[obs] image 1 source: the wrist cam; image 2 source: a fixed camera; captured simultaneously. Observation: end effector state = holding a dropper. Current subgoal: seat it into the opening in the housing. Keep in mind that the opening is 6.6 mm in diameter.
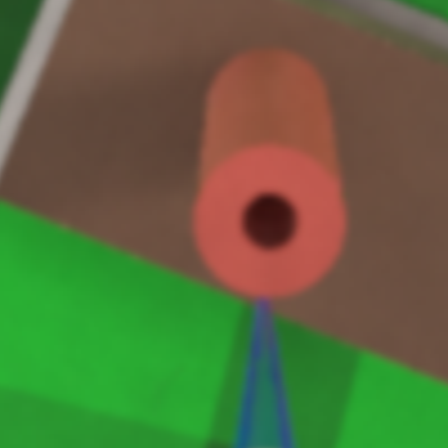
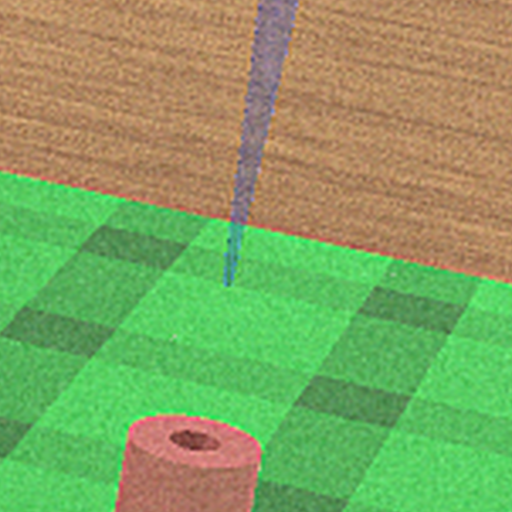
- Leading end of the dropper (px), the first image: [263, 303]
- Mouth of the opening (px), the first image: [269, 221]
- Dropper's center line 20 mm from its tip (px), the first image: [264, 370]
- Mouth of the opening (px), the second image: [195, 441]
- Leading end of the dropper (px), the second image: [227, 284]
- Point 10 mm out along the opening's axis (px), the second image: [208, 367]
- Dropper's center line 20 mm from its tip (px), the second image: [254, 130]
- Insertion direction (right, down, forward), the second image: [-0.10, 0.89, 0.44]
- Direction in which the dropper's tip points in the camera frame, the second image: [-0.10, 0.89, 0.44]
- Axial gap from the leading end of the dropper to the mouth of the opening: 20 mm
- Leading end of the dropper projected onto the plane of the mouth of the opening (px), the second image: [200, 433]
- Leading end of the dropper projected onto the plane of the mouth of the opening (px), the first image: [263, 246]

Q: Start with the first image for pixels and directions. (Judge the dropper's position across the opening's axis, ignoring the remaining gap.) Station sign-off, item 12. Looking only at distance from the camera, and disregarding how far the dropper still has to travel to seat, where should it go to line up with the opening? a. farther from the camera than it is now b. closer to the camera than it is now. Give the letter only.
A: b

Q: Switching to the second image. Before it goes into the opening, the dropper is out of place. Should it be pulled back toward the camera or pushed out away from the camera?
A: Pulled back

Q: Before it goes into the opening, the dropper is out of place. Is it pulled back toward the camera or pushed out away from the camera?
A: Pushed out
